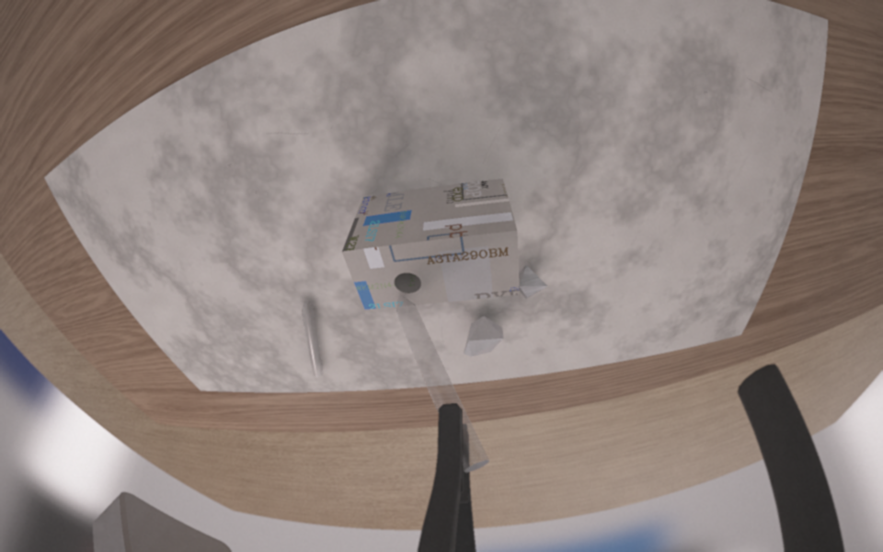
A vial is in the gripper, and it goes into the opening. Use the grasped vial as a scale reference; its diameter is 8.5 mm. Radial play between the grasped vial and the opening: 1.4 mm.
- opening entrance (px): (407, 283)
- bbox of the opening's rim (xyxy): [394, 272, 421, 293]
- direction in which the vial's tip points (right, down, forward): [-0.37, -0.65, 0.66]
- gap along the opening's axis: 0.6 mm
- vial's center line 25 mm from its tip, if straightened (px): (394, 342)
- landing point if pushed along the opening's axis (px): (400, 296)
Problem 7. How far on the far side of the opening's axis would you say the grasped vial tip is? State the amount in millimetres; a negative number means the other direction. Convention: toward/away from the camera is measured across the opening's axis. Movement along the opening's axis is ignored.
7.9
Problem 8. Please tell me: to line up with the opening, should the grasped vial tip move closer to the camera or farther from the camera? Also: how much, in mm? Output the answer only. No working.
7.9 mm closer
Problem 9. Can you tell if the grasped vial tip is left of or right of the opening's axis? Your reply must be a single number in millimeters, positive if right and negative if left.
-2.1
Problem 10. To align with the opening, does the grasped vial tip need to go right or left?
right
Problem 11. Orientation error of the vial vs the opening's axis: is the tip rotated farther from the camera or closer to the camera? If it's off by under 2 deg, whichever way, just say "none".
none
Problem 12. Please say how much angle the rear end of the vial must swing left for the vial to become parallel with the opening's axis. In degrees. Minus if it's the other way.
23
